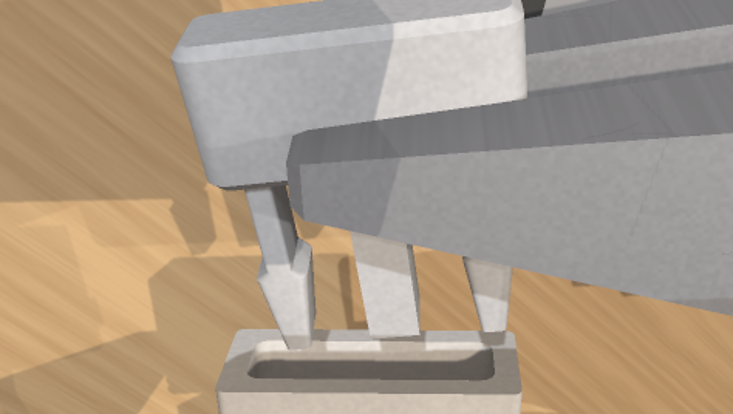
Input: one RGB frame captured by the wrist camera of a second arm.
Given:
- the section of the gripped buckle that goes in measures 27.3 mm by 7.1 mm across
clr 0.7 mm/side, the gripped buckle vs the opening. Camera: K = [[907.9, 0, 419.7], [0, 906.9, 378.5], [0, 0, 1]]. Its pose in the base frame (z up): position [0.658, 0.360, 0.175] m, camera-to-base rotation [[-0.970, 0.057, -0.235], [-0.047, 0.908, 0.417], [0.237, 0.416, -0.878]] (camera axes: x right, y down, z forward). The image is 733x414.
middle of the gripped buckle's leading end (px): (396, 321)
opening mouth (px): (371, 359)
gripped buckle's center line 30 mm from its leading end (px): (353, 62)
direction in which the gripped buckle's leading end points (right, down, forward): [0.12, 0.75, 0.65]
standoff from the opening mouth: 0.58 cm
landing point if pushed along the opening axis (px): (397, 364)

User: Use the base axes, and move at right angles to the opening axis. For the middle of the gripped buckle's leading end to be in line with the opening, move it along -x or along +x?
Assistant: +x

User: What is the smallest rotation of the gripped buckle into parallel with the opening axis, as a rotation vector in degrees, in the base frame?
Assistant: [6, -1, -8]

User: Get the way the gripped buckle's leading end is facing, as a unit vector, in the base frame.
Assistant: [-0.22, 0.95, -0.23]

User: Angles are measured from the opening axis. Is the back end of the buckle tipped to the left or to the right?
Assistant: left

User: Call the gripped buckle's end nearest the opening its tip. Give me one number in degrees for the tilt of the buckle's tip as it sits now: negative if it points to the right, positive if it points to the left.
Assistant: -7°

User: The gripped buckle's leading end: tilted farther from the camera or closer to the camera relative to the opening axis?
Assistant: farther

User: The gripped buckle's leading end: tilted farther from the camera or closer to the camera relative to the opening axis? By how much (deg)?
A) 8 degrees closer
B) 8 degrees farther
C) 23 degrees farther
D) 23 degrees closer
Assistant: B

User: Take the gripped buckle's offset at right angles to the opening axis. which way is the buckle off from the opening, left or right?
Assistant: right

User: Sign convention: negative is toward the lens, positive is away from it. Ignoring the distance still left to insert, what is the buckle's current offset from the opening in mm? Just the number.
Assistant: -1.2

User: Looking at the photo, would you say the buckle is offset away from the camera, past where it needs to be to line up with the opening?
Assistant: No
